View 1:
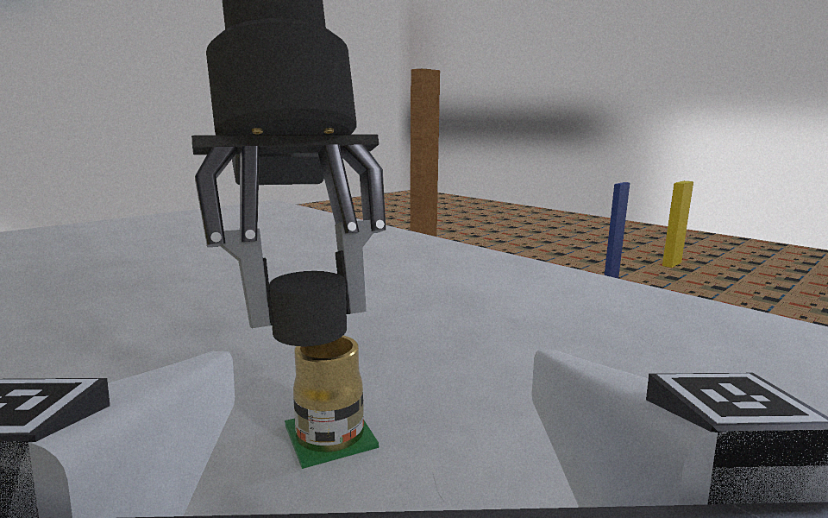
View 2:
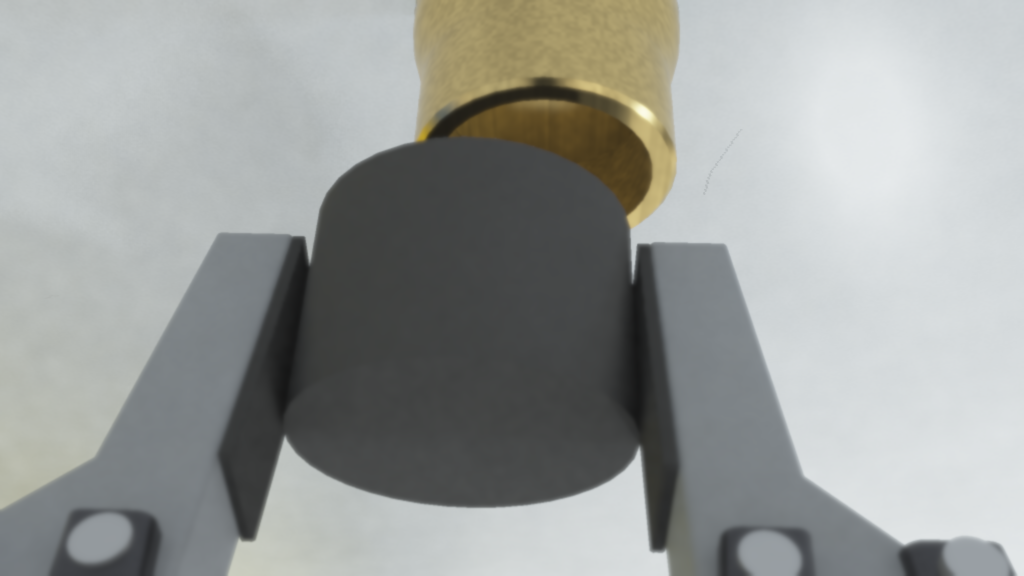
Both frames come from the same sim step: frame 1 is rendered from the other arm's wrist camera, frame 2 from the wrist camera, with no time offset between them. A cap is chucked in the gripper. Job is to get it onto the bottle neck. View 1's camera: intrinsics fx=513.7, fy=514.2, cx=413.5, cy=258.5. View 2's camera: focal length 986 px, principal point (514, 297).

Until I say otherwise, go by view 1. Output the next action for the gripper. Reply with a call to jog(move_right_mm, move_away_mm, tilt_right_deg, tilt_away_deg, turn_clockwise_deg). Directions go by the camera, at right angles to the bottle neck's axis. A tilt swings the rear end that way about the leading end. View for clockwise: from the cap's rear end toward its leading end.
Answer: jog(7.9, 1.7, 0, 0, 0)
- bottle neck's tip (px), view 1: (326, 346)
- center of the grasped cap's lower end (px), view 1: (310, 331)
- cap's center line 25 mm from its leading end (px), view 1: (307, 283)
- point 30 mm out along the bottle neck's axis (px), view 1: (324, 291)
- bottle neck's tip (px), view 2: (543, 176)
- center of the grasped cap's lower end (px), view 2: (474, 240)
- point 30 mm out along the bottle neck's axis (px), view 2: (540, 393)
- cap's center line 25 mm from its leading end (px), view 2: (462, 433)
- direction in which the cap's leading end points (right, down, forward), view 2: [0.03, -0.84, 0.54]
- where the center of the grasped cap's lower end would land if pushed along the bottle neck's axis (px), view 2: (478, 175)
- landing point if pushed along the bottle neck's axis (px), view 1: (311, 349)
